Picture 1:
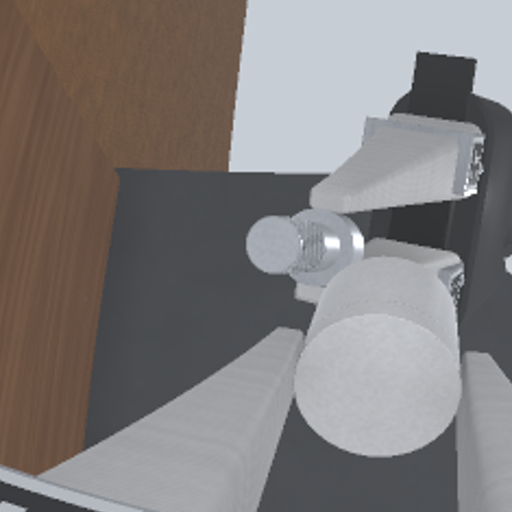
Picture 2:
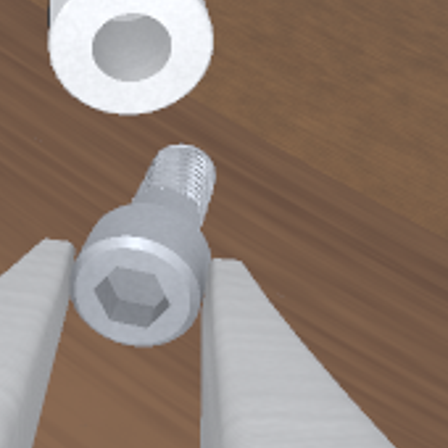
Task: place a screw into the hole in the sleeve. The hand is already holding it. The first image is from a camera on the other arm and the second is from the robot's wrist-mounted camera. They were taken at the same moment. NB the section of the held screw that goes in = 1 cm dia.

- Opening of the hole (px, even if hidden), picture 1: (386, 319)
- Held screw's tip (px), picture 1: (272, 244)
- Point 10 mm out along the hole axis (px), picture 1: (389, 297)
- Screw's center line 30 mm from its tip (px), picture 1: (321, 247)
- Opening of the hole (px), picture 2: (132, 48)
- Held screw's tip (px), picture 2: (183, 172)
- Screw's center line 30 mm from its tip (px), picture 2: (141, 275)
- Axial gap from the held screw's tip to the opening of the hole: 1.7 mm
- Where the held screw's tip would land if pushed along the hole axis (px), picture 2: (182, 166)
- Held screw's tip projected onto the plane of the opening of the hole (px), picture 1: (270, 247)
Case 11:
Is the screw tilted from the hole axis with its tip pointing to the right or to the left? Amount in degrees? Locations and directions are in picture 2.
Right, 14 degrees
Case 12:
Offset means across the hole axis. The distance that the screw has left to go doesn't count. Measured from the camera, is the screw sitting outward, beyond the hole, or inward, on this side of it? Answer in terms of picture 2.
Outward
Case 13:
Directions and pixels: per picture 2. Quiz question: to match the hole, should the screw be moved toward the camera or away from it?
Toward it
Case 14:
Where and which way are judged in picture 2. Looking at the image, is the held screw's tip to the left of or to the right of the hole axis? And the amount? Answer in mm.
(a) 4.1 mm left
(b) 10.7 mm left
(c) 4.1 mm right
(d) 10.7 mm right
c
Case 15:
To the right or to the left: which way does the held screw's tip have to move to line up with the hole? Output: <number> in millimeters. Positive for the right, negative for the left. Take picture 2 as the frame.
-4.1
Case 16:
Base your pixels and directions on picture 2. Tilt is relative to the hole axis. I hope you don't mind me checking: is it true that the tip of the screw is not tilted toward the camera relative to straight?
Yes
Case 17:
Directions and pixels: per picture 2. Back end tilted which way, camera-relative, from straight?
Toward the camera.
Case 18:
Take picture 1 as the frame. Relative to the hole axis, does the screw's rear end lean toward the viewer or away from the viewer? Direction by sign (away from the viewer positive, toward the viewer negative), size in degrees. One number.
16
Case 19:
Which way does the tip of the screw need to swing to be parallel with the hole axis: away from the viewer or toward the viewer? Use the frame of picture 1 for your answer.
Away
